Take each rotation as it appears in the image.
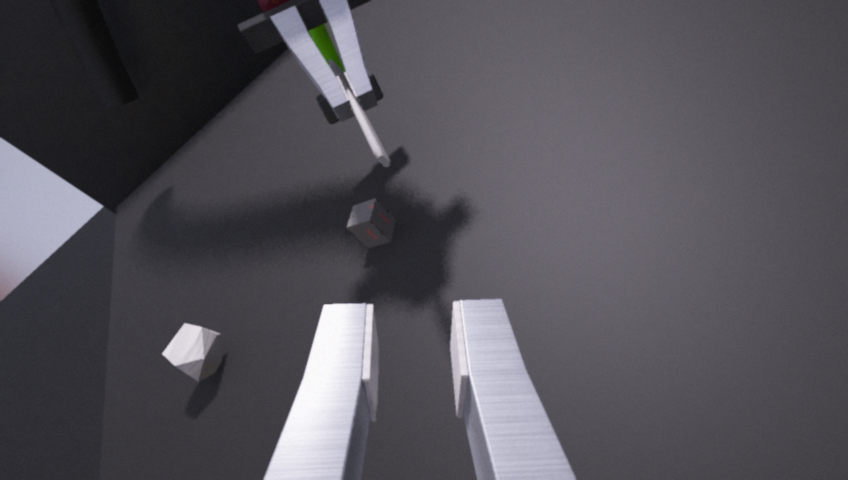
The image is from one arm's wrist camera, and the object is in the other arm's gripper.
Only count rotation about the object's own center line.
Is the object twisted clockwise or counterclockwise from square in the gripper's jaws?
Counterclockwise

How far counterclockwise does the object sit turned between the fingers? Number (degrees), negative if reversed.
13

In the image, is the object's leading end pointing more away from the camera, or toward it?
Toward
